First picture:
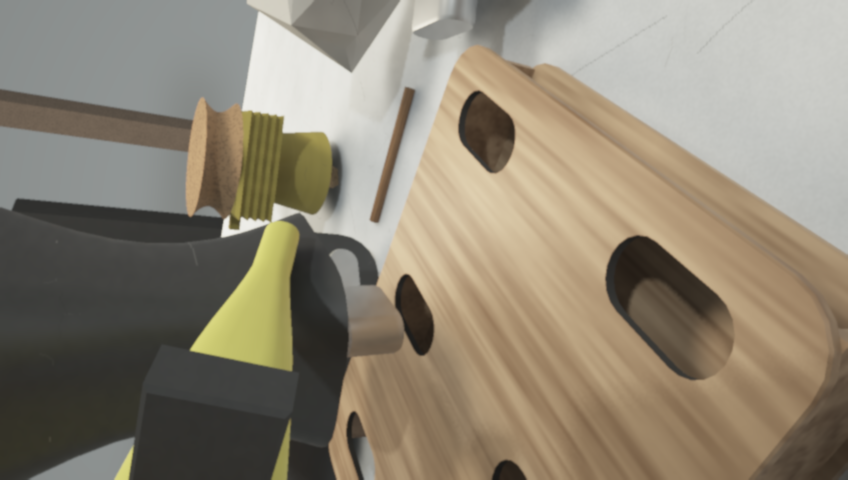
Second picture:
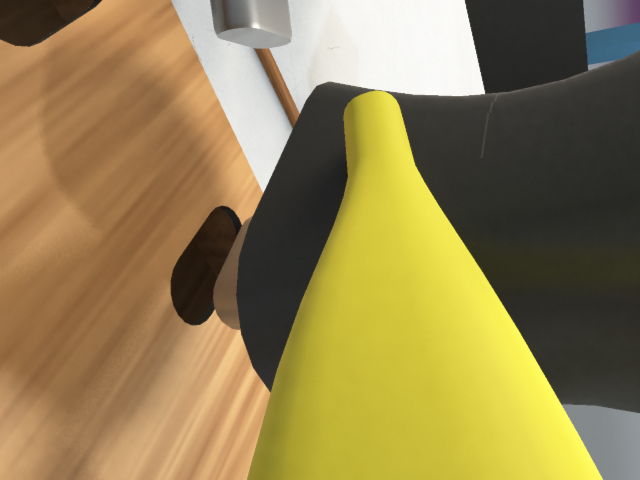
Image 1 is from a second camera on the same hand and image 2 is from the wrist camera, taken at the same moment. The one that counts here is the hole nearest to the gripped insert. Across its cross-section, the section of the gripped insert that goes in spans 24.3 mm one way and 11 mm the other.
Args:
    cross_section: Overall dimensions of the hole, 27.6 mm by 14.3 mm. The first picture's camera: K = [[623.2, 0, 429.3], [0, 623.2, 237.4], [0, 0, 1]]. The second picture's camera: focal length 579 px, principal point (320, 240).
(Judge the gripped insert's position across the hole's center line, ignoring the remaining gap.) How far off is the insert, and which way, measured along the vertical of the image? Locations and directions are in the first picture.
1.3 mm toward the bottom

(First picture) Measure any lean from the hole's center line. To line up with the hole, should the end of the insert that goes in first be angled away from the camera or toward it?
away

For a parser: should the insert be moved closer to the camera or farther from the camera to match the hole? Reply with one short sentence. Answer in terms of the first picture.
It should be moved farther from the camera.

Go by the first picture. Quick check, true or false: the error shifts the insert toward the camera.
True

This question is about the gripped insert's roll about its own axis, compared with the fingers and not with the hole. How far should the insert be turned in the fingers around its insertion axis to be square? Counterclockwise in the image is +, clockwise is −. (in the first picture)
-8°

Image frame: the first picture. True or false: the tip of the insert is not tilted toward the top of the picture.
False

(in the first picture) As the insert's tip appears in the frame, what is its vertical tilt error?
Tip tilted up

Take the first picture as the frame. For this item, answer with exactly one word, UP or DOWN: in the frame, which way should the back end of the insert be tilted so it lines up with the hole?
UP

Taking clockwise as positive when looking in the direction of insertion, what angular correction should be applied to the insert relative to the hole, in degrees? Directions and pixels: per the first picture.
8°
